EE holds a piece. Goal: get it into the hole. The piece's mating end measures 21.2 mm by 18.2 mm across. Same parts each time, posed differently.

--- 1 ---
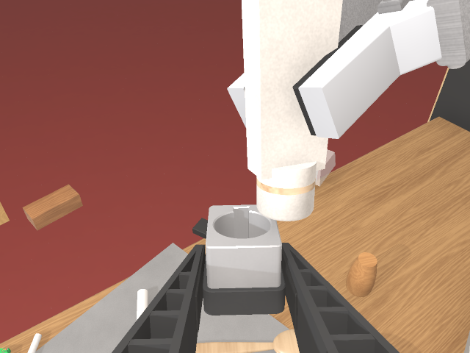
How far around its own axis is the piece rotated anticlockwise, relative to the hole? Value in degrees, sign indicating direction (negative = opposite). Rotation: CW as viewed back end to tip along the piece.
21

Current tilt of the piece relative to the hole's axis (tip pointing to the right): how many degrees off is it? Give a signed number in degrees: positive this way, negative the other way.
0

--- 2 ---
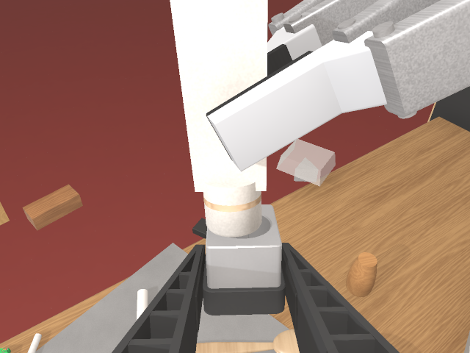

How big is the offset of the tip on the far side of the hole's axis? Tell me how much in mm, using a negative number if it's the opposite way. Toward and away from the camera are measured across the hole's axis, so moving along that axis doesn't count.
-0.8

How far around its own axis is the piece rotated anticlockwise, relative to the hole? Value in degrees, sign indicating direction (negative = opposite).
-5

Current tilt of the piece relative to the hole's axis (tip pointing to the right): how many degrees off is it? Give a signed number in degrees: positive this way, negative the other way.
2

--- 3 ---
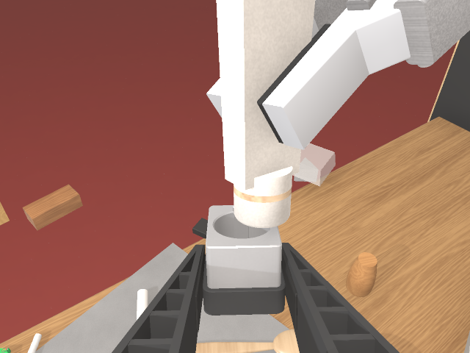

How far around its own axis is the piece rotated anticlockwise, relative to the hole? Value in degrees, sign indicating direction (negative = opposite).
36

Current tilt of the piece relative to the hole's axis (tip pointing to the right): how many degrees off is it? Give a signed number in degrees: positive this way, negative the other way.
-1
